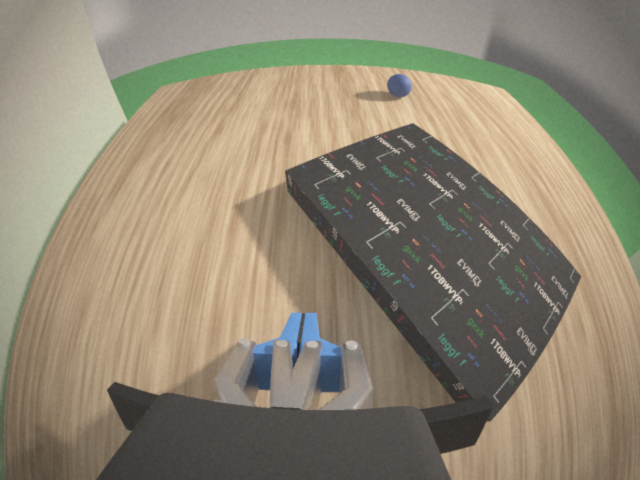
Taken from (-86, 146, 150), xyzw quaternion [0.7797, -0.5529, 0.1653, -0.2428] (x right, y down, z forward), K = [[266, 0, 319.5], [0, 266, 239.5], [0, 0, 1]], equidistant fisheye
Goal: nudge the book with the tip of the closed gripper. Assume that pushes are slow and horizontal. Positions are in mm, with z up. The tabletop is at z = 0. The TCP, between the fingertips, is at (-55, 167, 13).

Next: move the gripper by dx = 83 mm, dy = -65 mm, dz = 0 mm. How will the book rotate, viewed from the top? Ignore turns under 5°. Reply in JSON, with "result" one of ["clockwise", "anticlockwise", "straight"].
{"result": "straight"}

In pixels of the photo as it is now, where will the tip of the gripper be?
(440, 239)
